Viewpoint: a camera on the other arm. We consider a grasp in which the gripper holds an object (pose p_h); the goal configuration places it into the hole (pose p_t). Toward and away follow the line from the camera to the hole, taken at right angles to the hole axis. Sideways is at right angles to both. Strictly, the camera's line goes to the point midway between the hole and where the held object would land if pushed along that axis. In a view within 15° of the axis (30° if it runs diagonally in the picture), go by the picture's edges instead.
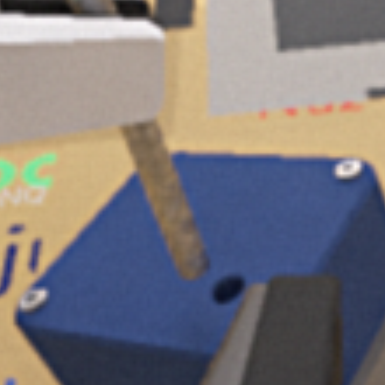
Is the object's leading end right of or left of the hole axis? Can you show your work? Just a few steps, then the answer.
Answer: Tip at (195, 270), hole at (226, 289)
Gap along the axis ≈ 5.7 mm
Pushed straight in, it lands at (209, 295)
Its miss has a component of 18.5 px left
Scale that way ≈ 6.43 px/mm
Offset = 18.5 / 6.43 = 2.9 mm
=> Left
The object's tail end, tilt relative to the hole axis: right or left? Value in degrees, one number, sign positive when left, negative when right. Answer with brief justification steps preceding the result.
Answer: Tip at (195, 270)
30 mm back along its center line: (133, 111)
If it were straight, that would be at (110, 116)
The difference has a component of 22.4 px right
At about 7.46 px/mm, that's 22.4 / 7.46 = 3.0 mm
Its tail end leans asin(3.0 / 30) = 6° that way, so its tip points left
=> -6
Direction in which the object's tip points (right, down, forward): [0.15, 0.80, 0.59]
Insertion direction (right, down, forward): [0.26, 0.78, 0.58]
